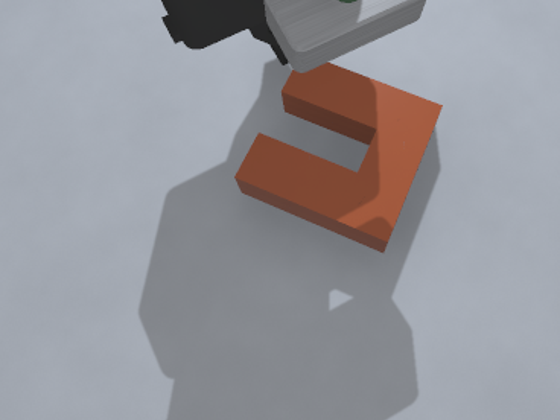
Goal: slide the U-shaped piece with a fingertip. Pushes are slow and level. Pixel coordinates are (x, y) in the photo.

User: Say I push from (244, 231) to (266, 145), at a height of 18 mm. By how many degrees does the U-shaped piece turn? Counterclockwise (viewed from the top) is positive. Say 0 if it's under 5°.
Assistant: -28
